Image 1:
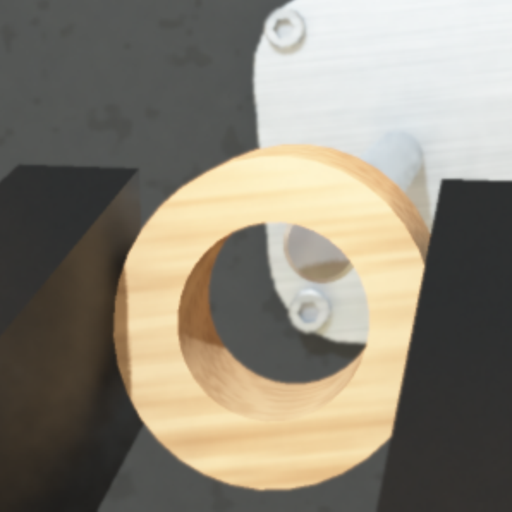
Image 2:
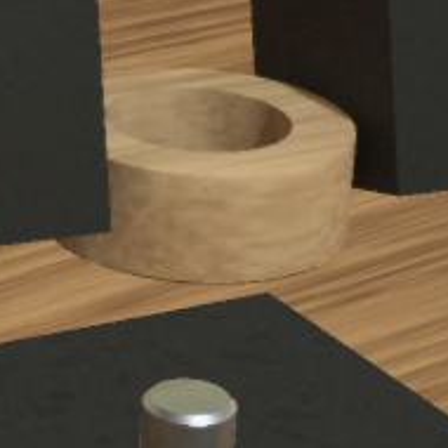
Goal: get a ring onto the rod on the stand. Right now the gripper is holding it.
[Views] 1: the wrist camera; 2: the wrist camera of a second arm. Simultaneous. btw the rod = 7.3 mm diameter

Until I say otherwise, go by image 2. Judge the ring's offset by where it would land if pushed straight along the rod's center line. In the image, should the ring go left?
No

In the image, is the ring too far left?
Yes

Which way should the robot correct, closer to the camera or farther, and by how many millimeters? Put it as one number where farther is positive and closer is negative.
-0.6 mm

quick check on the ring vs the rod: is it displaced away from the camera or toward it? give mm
away from the camera, 0.6 mm

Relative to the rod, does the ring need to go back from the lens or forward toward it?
Forward toward the lens, 0.6 mm.
